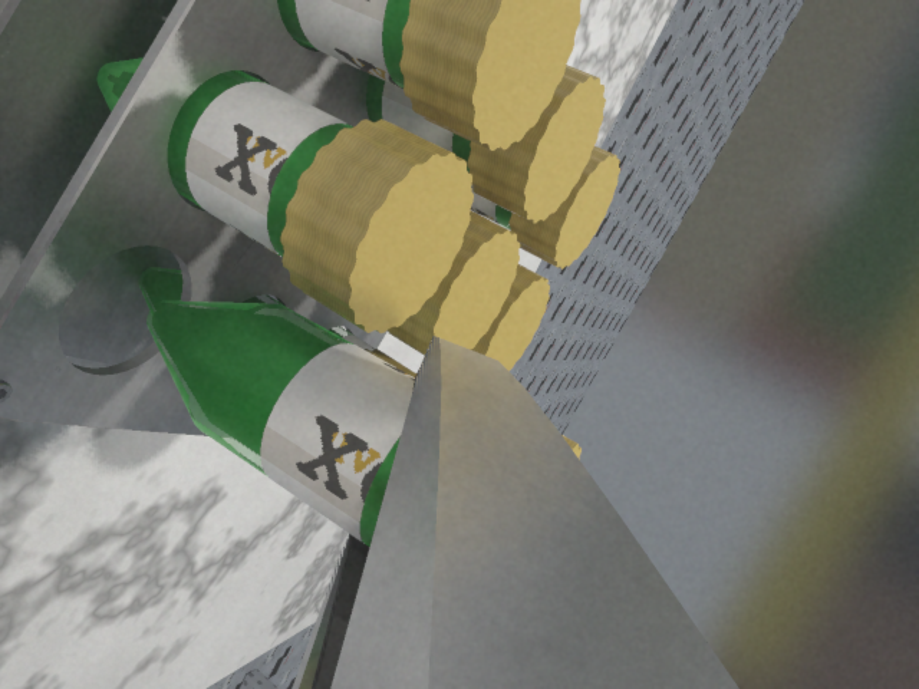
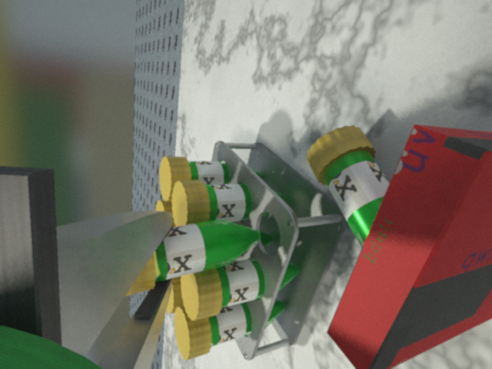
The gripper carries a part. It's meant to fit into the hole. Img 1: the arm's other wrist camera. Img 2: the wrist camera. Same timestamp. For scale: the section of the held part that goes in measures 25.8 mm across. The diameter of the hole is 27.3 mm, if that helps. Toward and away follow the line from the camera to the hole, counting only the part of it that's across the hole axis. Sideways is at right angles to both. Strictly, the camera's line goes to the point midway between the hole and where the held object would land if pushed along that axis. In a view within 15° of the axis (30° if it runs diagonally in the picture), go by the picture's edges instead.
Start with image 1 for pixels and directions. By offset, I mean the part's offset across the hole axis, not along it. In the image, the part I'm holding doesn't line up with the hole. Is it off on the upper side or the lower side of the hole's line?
upper

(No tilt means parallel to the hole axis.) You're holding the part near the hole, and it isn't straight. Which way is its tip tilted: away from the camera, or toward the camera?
away

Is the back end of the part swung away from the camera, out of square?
No

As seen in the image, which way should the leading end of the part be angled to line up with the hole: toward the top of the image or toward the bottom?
top

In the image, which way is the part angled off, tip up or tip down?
Tip down

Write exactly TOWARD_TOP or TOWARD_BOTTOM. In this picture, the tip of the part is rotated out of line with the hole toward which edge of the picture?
TOWARD_BOTTOM

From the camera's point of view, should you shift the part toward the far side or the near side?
The near side

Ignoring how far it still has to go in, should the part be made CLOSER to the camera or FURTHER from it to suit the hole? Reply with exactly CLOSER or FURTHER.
CLOSER

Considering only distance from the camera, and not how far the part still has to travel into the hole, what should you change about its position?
Move it closer to the camera
